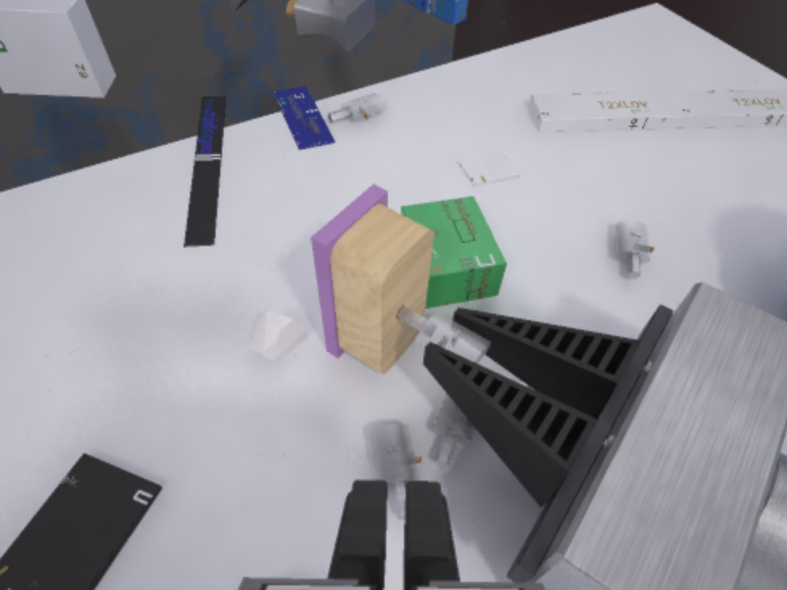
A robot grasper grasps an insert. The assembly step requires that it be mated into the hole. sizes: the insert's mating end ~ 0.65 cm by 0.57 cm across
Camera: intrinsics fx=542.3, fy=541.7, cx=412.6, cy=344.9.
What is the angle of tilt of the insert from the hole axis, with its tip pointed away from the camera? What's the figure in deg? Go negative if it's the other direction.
0

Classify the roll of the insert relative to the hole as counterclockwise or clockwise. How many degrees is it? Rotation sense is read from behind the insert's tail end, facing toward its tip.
Can't tell exactly from this view: somewhere between 37 degrees clockwise and 11 degrees counterclockwise. I'd look again from closer, or from another side.

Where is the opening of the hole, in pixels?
x=400, y=311

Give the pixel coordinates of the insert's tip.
x=400, y=312

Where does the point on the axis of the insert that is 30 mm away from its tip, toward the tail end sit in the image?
x=462, y=348

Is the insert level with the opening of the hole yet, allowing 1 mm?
yes

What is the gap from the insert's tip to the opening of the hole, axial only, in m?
0.000 m

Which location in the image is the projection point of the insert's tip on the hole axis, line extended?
x=400, y=312

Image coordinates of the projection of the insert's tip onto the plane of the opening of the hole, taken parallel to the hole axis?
x=400, y=311

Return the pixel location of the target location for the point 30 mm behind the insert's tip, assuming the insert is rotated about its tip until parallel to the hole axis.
x=462, y=348
